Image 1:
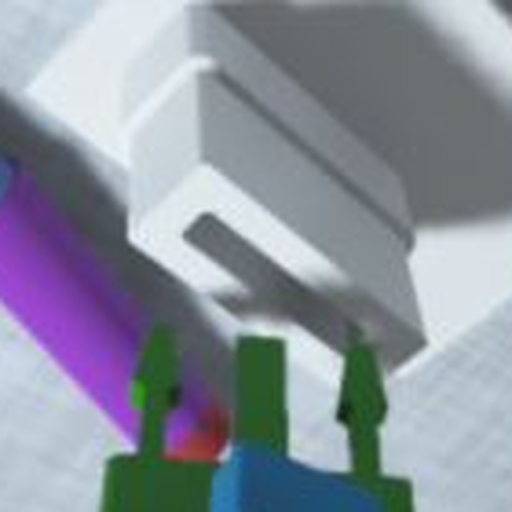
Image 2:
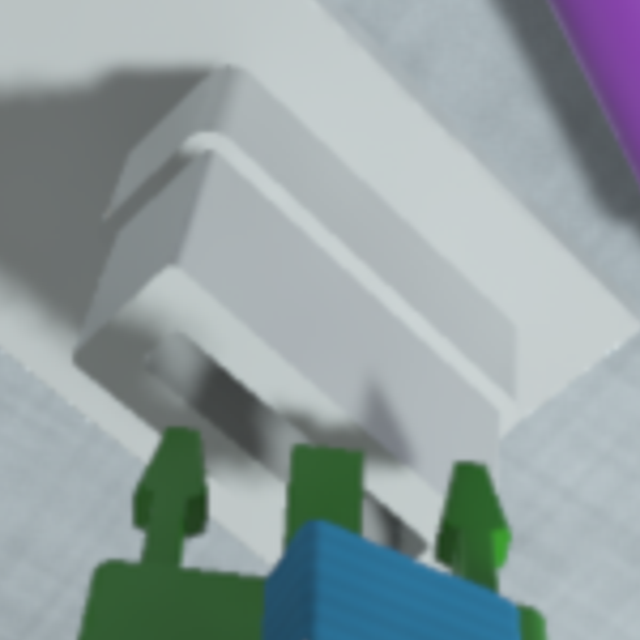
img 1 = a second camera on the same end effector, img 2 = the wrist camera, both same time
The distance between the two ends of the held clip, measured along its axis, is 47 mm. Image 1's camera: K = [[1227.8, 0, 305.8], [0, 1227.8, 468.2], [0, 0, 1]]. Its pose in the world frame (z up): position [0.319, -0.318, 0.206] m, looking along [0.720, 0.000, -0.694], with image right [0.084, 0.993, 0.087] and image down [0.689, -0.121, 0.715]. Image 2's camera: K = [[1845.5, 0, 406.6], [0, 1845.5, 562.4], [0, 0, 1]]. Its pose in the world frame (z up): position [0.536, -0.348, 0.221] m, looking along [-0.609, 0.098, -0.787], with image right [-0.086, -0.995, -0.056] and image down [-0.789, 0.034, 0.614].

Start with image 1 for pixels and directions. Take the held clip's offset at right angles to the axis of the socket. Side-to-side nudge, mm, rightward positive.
4.6 mm
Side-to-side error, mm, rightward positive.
-4.6 mm
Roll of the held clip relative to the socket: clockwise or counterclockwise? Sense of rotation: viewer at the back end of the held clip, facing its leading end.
counterclockwise
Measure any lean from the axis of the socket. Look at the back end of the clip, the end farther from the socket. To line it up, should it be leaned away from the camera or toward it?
Toward it
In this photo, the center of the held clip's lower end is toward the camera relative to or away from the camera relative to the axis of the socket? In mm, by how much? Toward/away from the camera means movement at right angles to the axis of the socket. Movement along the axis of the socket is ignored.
away, 3.5 mm
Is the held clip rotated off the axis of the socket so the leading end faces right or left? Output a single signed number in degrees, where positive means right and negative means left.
4
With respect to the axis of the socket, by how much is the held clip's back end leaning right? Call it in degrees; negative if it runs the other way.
-4
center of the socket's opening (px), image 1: (286, 293)
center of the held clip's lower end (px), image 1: (259, 346)
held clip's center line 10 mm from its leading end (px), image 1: (259, 396)
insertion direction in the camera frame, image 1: [-0.09, -0.71, 0.69]
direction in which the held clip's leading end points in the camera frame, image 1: [-0.02, -0.76, 0.65]
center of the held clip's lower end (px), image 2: (325, 466)
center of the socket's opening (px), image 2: (290, 457)
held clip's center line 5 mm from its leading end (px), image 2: (324, 493)
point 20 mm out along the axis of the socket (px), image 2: (268, 577)
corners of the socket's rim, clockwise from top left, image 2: (137, 362), (177, 326), (434, 546), (394, 575)
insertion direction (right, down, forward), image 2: [0.06, -0.61, 0.79]
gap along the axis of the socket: 6.9 mm
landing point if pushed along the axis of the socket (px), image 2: (331, 427)
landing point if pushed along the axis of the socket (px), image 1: (257, 315)
